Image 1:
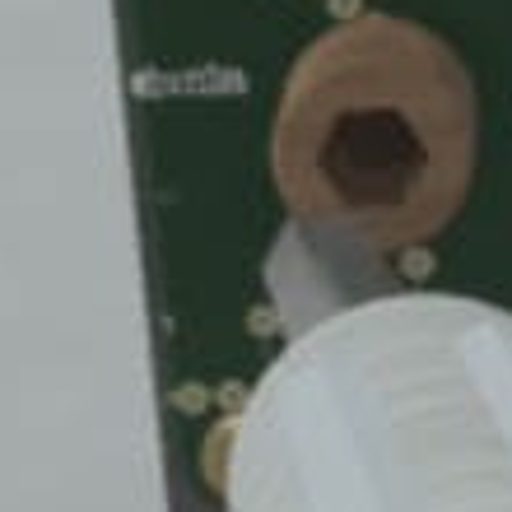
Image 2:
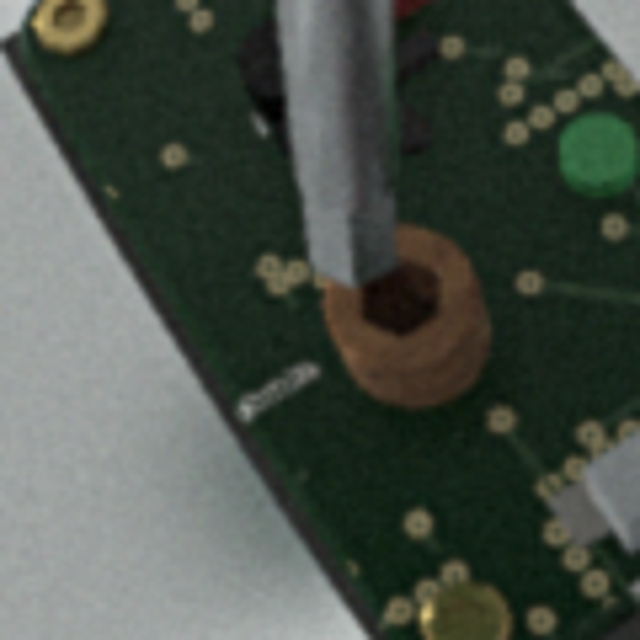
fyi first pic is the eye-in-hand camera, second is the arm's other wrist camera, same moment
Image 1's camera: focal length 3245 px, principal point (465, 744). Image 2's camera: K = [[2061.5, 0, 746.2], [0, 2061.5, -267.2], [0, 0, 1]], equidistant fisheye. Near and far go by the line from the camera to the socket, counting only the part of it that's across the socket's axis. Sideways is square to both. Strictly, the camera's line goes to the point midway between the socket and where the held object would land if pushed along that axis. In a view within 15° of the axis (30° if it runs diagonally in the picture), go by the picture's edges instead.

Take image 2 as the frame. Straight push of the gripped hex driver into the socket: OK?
No. Tilt the gripped hex driver's rear end 9 deg left and 6 deg towards the camera, pivoting on its tip. Move the gripped hex driver 1.7 mm right and 1.6 mm away from the camera. Then slide it straight in.
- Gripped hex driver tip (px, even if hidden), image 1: (322, 263)
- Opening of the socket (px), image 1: (372, 158)
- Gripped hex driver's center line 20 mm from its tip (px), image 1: (365, 362)
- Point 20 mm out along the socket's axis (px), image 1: (352, 271)
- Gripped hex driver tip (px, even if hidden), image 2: (354, 249)
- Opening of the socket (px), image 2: (400, 296)
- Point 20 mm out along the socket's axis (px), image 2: (358, 191)
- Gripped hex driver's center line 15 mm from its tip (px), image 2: (343, 124)
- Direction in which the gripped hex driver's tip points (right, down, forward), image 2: [-0.11, 0.72, 0.69]
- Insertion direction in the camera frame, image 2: [-0.01, 0.59, 0.81]
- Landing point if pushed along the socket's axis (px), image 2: (386, 323)
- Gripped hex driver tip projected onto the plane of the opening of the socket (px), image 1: (339, 180)

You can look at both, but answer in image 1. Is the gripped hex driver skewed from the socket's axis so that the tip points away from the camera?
Yes

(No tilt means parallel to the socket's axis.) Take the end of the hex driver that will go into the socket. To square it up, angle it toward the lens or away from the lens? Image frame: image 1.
Toward the lens

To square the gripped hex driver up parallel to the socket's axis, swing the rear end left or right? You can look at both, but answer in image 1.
Left

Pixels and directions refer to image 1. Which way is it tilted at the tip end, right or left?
left

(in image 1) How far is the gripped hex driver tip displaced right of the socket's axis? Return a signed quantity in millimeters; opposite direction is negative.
-1.6

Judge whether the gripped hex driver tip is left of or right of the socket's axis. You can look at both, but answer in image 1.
Left
